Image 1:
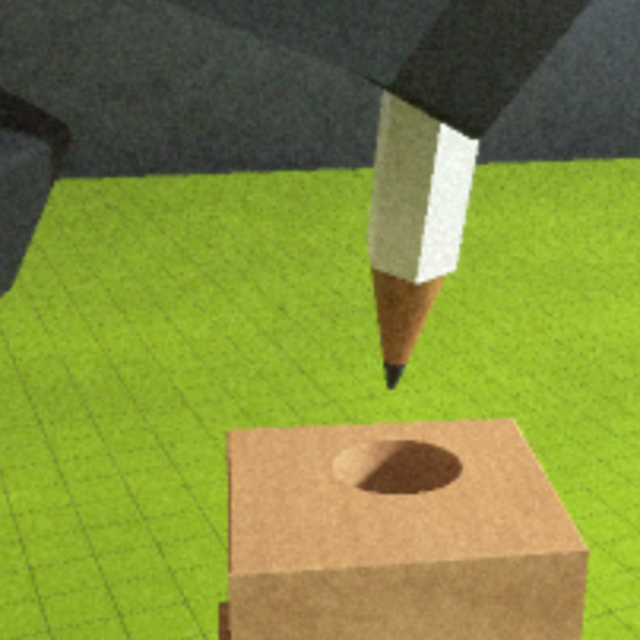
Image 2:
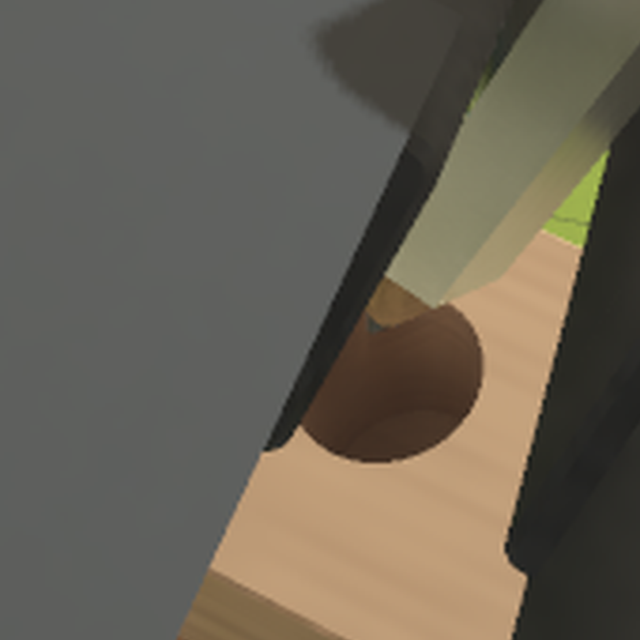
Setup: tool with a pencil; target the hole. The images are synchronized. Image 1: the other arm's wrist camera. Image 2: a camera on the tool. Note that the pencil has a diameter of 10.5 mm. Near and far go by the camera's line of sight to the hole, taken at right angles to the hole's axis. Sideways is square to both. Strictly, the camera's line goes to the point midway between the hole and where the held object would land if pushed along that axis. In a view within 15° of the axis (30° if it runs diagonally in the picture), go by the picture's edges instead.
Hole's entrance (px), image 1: (397, 465)
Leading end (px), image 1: (391, 387)
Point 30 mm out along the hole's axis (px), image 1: (402, 227)
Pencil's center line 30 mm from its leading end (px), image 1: (422, 171)
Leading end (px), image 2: (373, 326)
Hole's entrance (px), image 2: (386, 372)
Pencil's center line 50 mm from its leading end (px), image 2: (575, 43)
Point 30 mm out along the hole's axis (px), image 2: (338, 181)
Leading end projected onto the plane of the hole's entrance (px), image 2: (388, 387)
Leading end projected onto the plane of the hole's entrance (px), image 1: (389, 469)
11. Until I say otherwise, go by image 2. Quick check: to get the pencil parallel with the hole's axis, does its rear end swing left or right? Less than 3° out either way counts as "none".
Left
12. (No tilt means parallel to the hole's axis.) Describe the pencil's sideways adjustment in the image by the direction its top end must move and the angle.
Left, 17°
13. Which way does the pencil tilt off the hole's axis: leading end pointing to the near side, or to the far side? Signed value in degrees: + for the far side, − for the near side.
14
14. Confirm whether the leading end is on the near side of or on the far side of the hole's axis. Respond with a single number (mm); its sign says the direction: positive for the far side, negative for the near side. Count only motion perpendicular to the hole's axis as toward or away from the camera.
-1.4
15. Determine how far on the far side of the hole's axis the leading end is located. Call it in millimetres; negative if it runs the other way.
-1.4
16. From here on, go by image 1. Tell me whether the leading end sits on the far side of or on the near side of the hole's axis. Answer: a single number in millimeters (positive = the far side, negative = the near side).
-1.0
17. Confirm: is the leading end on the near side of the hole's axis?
Yes
